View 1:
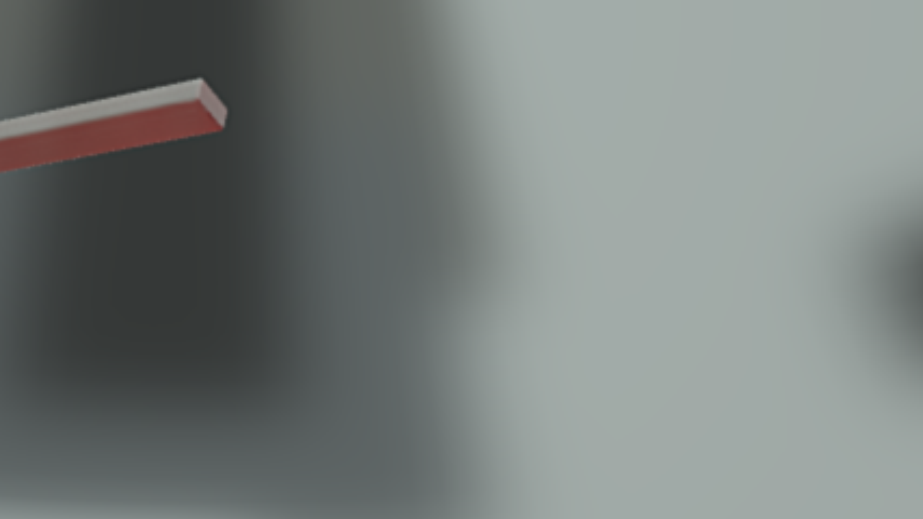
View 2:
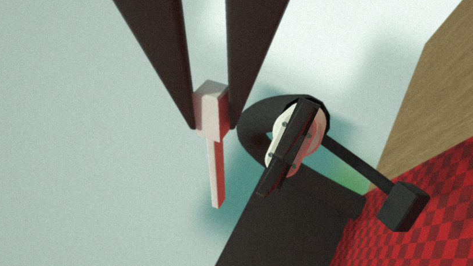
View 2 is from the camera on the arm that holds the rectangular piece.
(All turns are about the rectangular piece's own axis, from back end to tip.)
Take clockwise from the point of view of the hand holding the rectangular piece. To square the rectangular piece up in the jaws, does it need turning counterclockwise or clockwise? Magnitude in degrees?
counterclockwise, 25 deg
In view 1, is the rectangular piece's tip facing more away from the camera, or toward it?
toward
